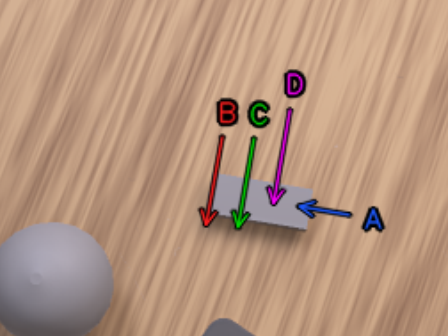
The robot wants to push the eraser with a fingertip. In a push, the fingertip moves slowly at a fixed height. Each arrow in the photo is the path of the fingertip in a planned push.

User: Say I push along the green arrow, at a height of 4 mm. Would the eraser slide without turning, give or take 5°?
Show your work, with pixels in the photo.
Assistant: The push goes from (254, 138) to (238, 226).
In the photo, it goes mostly down.
The center of mass is at (259, 202).
The push's line passes left of the center of mass.
Pushing down, left of the center of mass, turns it counterclockwise.
Answer: No
